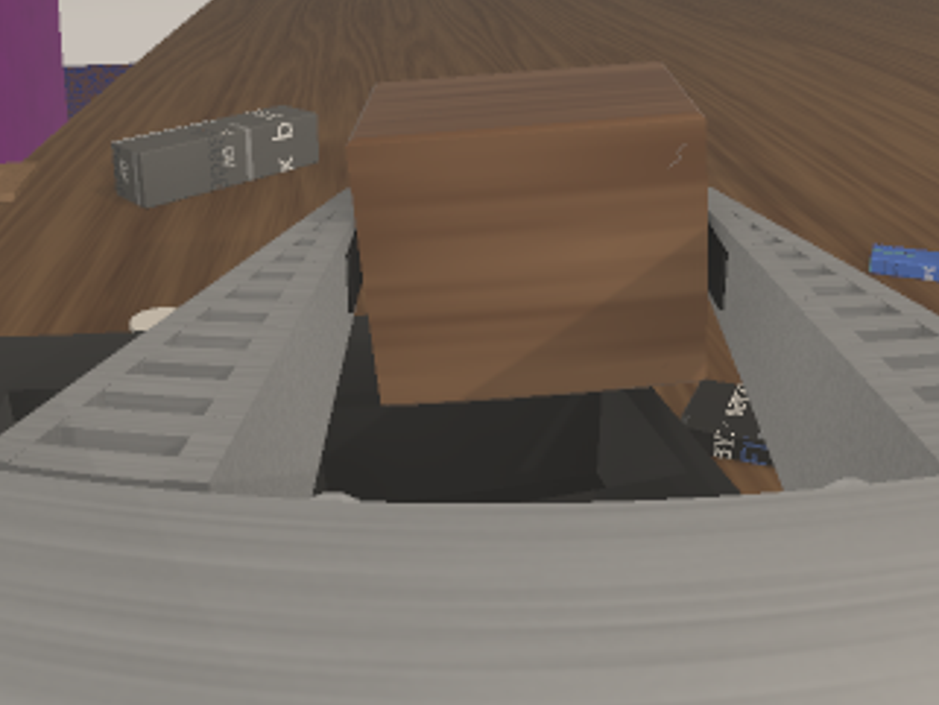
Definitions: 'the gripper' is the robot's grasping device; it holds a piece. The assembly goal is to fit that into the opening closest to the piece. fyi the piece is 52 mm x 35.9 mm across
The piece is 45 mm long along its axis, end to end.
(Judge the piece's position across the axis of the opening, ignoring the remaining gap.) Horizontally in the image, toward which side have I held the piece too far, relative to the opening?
The right.
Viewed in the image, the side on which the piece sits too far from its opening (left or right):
Right
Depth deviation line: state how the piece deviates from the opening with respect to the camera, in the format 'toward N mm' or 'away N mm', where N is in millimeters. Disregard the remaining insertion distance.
away 16.7 mm
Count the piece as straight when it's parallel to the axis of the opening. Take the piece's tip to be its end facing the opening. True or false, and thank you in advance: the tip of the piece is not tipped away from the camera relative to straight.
False
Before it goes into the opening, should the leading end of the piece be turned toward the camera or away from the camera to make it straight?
toward
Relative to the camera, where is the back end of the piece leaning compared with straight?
Toward the camera
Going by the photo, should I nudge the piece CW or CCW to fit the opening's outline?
Nudge it 14° CCW.
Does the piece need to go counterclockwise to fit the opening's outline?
Yes
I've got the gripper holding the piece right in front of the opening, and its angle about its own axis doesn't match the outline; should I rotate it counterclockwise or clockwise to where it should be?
Rotate it 14° counterclockwise.
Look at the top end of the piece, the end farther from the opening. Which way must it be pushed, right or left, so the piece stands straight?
Right
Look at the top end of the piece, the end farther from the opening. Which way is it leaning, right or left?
Left
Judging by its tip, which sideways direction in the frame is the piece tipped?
Right
